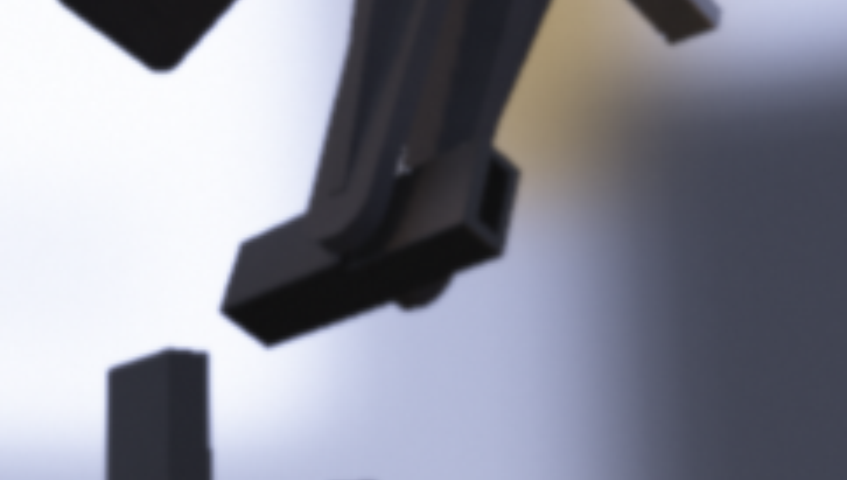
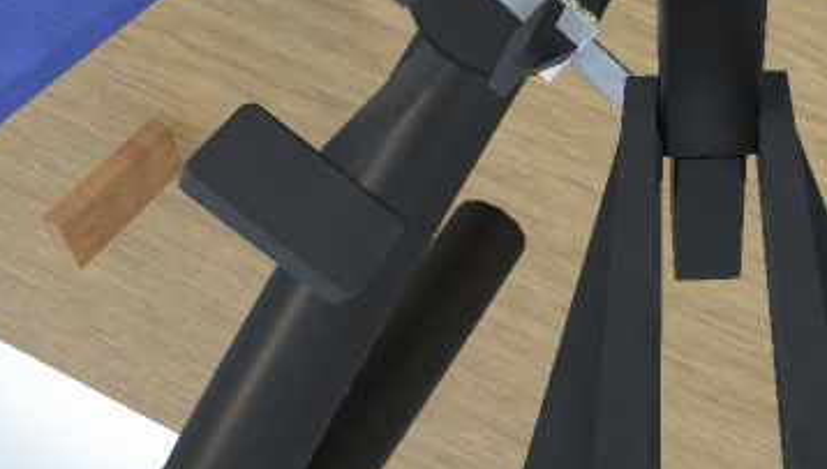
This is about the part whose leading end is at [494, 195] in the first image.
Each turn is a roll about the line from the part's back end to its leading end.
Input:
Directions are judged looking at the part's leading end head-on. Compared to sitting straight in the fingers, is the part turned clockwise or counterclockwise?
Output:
Clockwise
